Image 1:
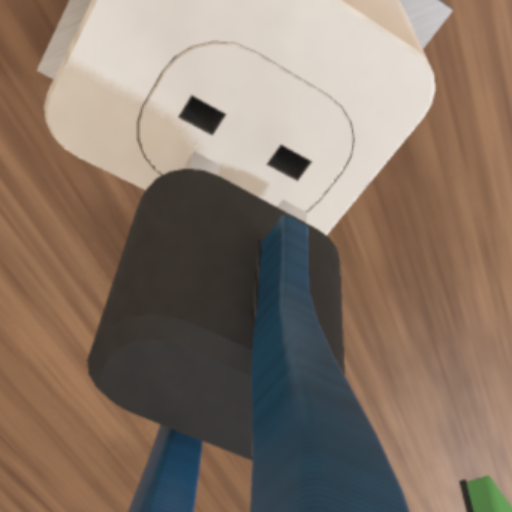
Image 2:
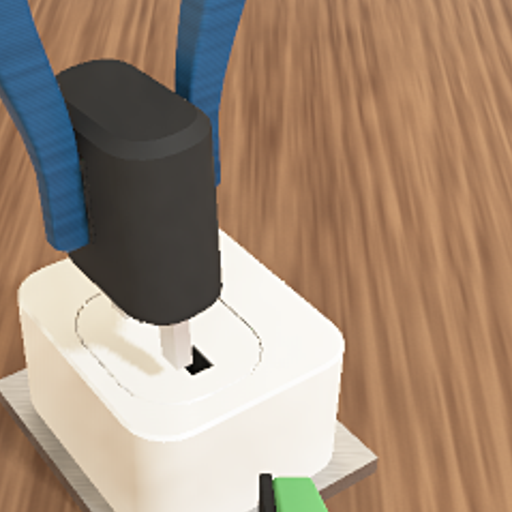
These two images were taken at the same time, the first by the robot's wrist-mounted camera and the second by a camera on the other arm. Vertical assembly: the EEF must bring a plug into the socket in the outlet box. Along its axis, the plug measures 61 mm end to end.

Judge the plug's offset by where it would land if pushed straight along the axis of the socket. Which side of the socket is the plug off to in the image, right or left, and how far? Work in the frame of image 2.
Left, 3.7 mm
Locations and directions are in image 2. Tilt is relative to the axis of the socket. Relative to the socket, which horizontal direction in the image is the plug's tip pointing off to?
Right
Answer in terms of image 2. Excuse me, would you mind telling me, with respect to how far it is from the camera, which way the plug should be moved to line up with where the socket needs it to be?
Farther from the camera
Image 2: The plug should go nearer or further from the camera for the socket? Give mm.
Further, 7.3 mm.
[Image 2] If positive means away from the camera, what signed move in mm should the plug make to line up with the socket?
+7.3 mm
